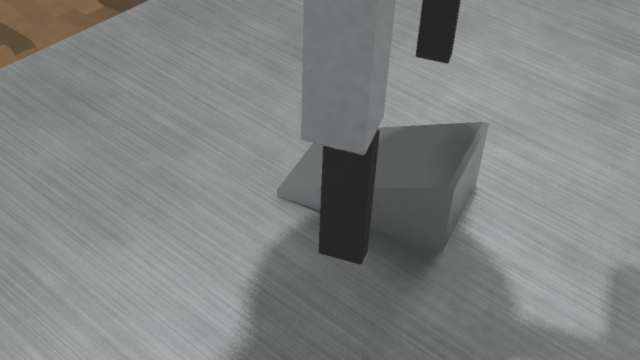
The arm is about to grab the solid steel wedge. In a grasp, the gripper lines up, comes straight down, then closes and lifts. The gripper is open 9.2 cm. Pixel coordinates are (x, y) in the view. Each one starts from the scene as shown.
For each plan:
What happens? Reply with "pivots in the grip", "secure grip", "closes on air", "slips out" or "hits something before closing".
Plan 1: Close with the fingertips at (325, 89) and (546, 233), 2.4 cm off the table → slips out
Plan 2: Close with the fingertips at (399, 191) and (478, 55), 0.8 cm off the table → hits something before closing
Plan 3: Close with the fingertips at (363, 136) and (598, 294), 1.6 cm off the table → slips out
